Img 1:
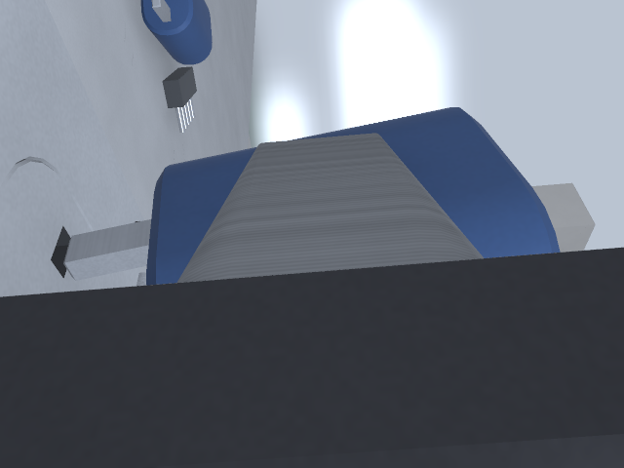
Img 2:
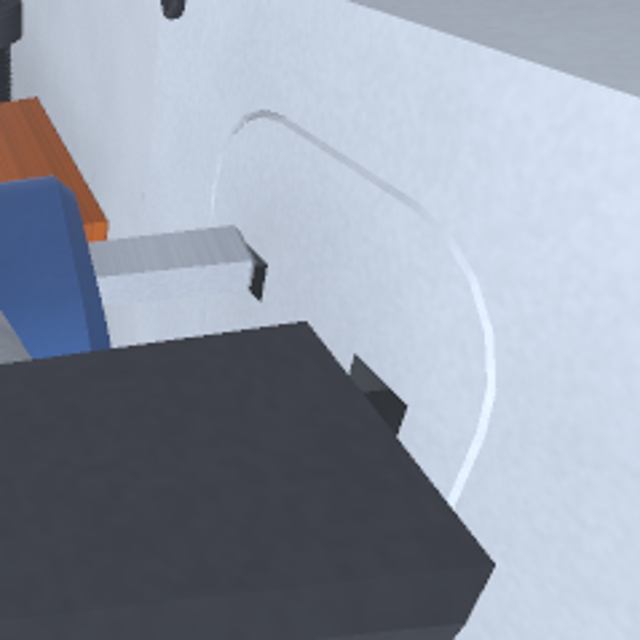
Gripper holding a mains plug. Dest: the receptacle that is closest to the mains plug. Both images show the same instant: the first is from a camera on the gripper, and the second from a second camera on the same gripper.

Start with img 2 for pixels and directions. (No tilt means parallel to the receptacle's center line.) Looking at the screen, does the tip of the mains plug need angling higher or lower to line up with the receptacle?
Higher
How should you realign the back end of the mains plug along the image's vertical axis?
Tilt it down
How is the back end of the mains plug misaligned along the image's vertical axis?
Tilted up
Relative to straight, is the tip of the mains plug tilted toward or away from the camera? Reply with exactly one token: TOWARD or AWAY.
TOWARD
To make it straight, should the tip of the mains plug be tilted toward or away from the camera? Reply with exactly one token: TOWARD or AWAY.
AWAY
